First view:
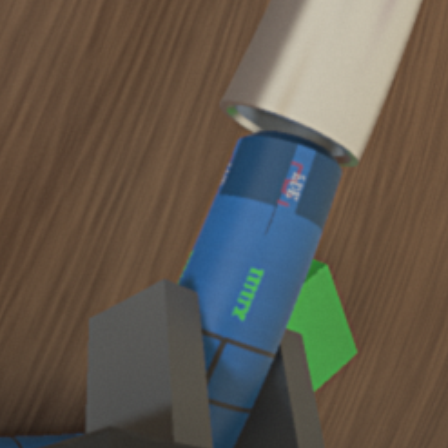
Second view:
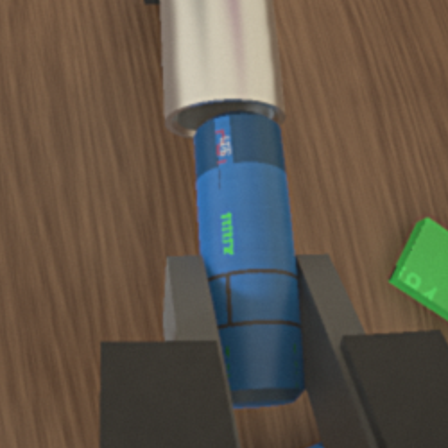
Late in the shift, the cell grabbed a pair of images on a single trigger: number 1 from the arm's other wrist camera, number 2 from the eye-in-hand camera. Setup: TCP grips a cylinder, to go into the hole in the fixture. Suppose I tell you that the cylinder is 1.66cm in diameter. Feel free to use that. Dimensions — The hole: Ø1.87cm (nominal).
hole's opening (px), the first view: (287, 135)
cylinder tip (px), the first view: (293, 148)
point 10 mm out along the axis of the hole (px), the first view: (258, 195)
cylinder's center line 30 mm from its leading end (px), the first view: (219, 334)
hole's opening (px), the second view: (225, 121)
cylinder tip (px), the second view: (236, 127)
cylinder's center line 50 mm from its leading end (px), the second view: (255, 397)
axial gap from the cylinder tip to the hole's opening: 1.2 mm
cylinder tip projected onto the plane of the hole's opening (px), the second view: (236, 121)
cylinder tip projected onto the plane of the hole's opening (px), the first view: (296, 141)
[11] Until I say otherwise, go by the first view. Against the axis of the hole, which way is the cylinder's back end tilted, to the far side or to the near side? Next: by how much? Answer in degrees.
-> near side, 7°
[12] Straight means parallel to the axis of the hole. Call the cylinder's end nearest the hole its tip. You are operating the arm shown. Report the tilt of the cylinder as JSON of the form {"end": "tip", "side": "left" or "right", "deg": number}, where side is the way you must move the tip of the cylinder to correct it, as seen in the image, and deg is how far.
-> {"end": "tip", "side": "right", "deg": 6}
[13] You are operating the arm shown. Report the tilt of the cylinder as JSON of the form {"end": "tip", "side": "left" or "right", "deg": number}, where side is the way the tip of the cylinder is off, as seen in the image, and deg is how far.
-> {"end": "tip", "side": "left", "deg": 6}
